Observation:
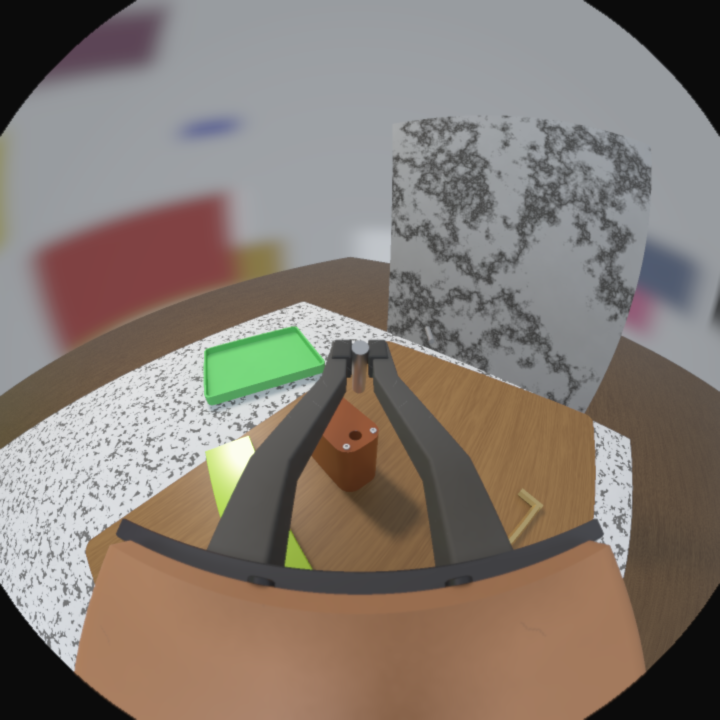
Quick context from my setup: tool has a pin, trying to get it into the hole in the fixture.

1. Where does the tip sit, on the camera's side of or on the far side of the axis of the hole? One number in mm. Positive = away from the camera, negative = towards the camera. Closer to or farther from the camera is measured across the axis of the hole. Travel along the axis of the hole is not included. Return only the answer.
12.4
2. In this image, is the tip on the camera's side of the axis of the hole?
no
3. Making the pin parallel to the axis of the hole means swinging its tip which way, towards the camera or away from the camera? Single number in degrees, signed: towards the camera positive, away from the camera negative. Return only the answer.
27.4
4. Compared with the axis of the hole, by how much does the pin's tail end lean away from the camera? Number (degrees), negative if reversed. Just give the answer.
-27.4
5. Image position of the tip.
[358, 387]
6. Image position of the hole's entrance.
[355, 435]
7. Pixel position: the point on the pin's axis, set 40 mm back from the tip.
[360, 350]
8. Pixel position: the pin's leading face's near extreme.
[358, 393]
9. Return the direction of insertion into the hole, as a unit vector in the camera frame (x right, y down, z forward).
[0.00, 0.85, 0.53]
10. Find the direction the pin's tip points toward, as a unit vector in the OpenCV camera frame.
[-0.02, 0.51, 0.86]
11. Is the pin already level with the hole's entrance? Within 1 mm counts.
no
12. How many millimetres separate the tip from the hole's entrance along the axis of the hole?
27.7 mm
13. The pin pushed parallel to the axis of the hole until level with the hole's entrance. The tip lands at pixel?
[359, 421]
